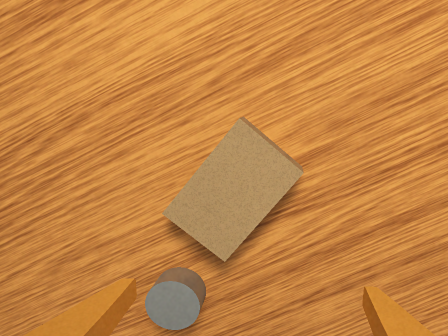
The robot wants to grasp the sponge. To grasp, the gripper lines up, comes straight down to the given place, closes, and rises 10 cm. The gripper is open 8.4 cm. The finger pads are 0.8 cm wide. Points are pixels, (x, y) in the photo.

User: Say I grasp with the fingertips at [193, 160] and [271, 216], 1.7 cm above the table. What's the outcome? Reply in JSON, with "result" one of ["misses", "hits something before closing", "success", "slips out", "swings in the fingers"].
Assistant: {"result": "success"}
